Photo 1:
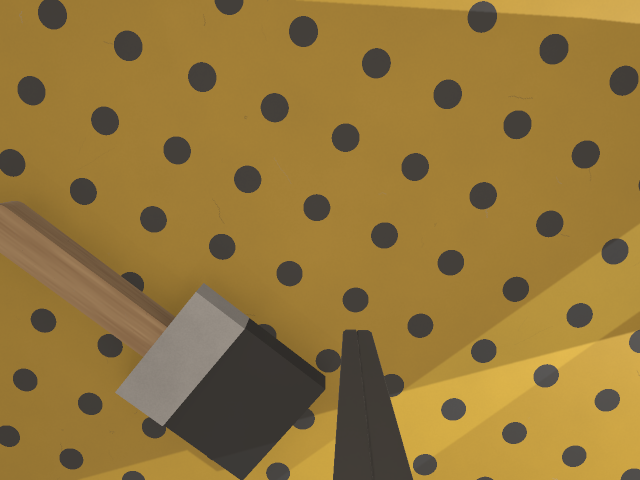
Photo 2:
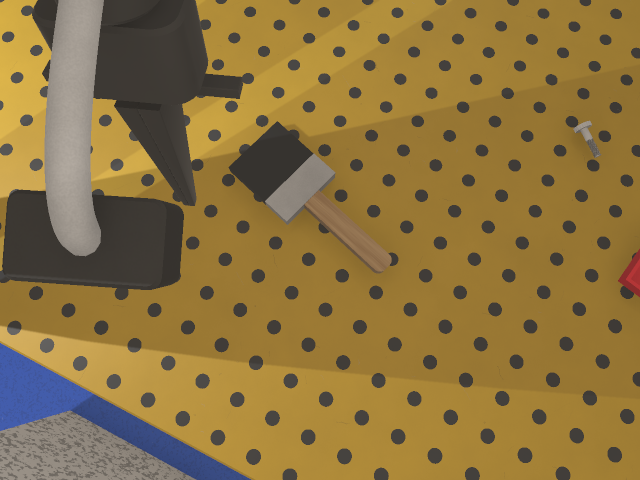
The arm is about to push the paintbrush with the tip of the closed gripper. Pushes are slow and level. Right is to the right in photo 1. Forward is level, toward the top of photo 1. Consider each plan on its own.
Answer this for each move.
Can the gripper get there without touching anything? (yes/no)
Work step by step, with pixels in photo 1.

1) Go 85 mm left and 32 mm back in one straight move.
Path of the gripper's tip: [356, 336] to [70, 435]
Height above the table: 78 mm to 78 mm
Nothing is in the way.
Answer: yes

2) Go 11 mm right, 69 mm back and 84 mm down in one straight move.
Path of the gripper's tip: [356, 336] to [366, 401]
Height above the table: 78 mm to -6 mm
After 102 mm, a finger hits the table at [364, 403].
Answer: no

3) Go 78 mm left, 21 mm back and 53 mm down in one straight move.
Path of the gripper's tip: [356, 336] to [154, 333]
Height above the table: 78 mm to 25 mm
Nothing is in the way.
Answer: yes
